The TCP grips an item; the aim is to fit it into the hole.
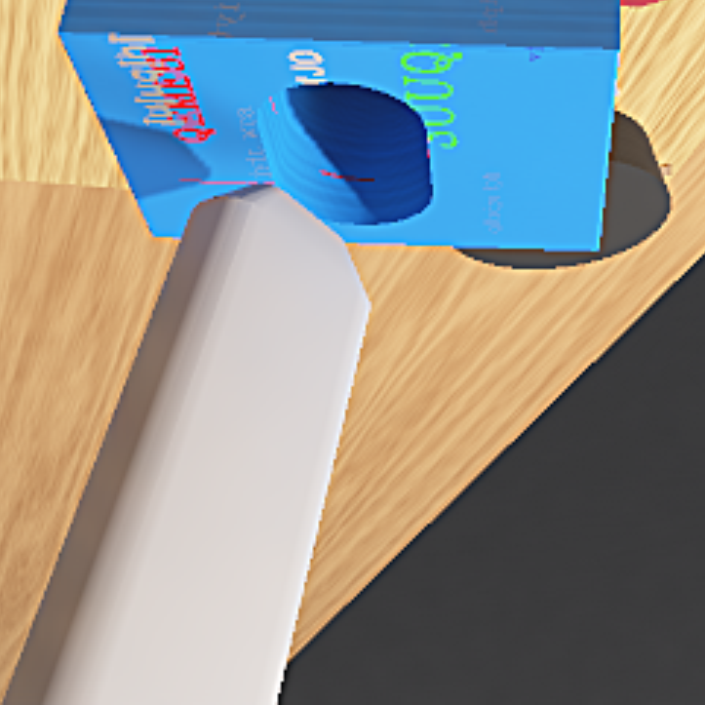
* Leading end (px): (294, 223)
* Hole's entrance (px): (348, 159)
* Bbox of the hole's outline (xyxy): [256, 83, 432, 224]
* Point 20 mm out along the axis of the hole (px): (317, 409)
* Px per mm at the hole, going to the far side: 6.2
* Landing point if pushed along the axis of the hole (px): (305, 148)
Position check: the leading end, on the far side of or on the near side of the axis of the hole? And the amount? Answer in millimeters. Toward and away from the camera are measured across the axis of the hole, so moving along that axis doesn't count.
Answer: Near side, 1.0 mm
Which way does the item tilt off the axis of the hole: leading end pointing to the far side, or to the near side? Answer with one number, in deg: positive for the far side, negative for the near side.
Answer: 14
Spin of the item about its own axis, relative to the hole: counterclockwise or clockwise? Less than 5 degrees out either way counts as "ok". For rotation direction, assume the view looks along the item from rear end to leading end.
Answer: Counterclockwise
